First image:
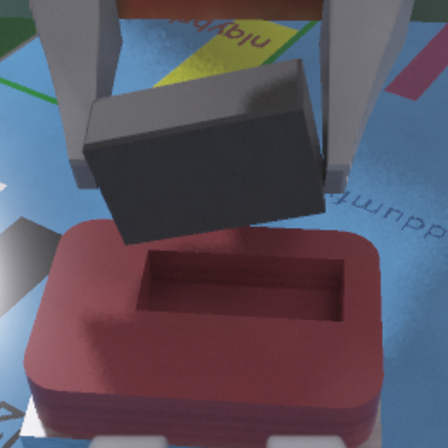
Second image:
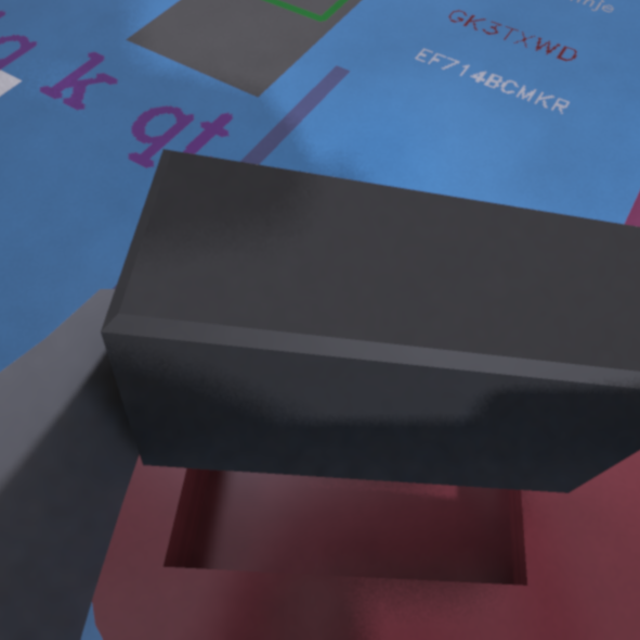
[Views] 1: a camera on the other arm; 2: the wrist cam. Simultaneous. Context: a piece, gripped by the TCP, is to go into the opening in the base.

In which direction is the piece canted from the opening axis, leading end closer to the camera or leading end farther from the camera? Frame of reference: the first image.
farther

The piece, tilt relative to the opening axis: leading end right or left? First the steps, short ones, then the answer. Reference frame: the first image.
Leading end at (225, 206)
20 mm back along its center line: (200, 130)
If it were straight, that would be at (224, 125)
The difference has a component of 24.3 px left
At about 5.15 px/mm, that's 24.3 / 5.15 = 4.7 mm
Its rear end leans asin(4.7 / 20) = 14° that way, so its leading end points right
Answer: right

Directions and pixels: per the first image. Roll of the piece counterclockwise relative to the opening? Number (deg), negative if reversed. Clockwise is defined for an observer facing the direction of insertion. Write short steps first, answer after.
Across its leading end, its midline runs from (134, 222) to (321, 190)
Matched to the opening, that would run from (134, 219) to (321, 193)
So it's rolled about 3° counterclockwise
Answer: 3

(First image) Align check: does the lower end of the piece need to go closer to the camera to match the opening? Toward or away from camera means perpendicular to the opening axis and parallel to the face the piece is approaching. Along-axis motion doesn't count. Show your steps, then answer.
The first image: leading end at (225, 206), opening at (242, 284)
The second image: leading end at (370, 407), opening at (351, 492)
Let g be the gap along the axis, d the offset away from the first image's camera, and s the offset to the right in the first image
s ≈ -3.7 mm
In the first image it looks 16.2 mm out along the axis: 0.72 g + 0.69 d + 0.01 s = 16.2
In the second image it looks 7.3 mm out along the axis: 0.23 g - 0.93 d + 0.28 s = 7.3
Solving: g = 25.2 mm, d = -2.7 mm
Answer: no

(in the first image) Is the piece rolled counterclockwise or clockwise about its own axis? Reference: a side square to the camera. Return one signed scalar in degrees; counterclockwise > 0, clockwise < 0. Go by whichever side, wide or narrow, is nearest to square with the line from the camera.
-14
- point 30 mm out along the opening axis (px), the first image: (243, 179)
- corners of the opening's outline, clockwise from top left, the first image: (148, 249), (344, 259), (344, 321), (135, 310)
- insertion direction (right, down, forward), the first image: [0.02, 0.65, 0.76]
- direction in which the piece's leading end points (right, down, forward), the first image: [0.25, 0.60, 0.76]
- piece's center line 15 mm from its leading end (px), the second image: (404, 341)
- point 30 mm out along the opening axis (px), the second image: (331, 421)
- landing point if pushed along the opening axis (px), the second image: (377, 469)
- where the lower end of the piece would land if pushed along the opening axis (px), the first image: (226, 293)

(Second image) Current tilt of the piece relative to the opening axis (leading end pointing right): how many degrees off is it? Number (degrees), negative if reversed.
-14

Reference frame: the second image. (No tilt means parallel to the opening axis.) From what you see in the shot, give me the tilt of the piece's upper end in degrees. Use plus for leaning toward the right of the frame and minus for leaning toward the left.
14°
